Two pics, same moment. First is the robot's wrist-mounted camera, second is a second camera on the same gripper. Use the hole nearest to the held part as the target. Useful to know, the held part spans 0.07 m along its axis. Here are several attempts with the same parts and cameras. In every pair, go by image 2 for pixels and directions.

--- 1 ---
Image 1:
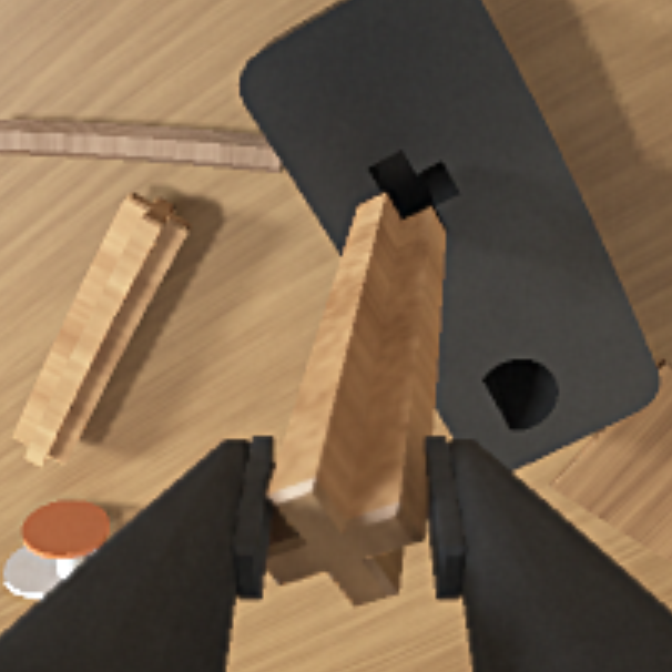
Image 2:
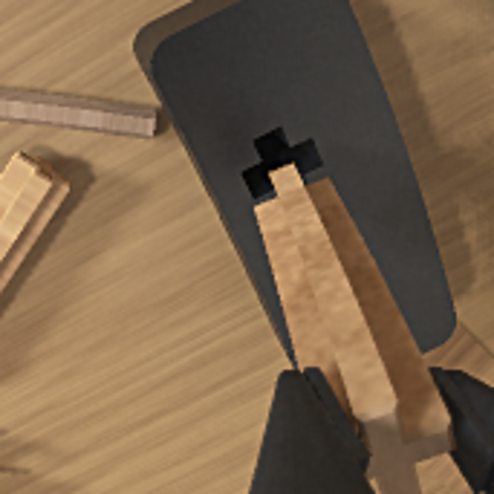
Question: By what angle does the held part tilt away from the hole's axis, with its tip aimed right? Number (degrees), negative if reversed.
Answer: 7

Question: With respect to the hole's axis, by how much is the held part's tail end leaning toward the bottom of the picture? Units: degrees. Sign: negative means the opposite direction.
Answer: 5

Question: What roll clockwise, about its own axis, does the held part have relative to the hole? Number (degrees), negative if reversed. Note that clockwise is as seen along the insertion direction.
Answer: 1

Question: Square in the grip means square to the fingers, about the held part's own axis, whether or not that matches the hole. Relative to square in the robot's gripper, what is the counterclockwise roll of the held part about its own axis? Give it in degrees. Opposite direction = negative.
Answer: 30

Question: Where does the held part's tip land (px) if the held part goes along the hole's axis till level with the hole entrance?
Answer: (267,172)

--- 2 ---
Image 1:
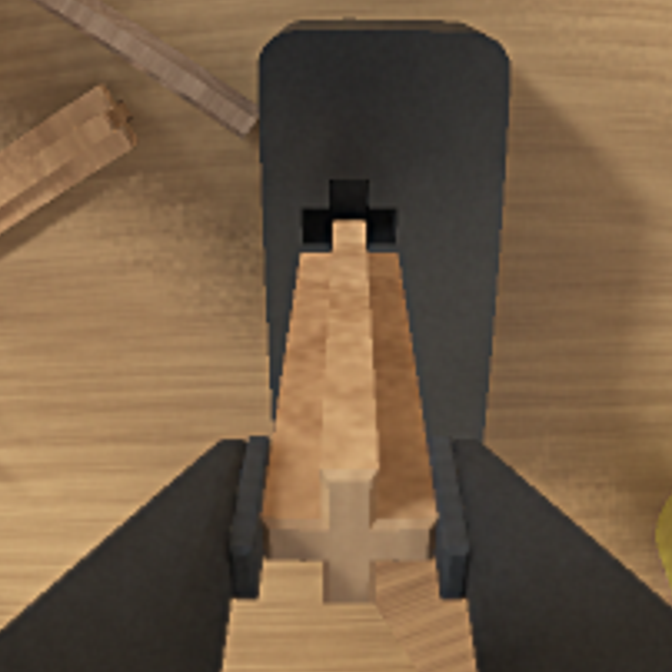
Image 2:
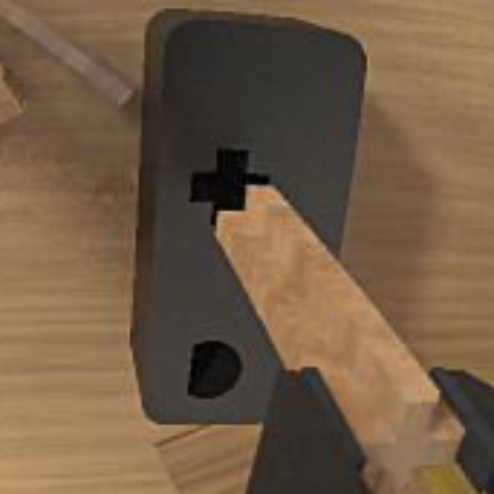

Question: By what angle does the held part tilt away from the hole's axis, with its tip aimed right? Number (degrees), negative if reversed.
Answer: 0

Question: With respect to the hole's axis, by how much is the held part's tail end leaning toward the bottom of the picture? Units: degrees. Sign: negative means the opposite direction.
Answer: 0

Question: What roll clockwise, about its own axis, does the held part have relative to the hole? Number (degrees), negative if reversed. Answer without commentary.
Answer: 0

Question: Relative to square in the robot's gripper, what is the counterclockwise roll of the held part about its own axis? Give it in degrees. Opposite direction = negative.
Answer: 0

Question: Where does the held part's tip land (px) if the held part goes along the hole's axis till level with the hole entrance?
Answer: (229,188)
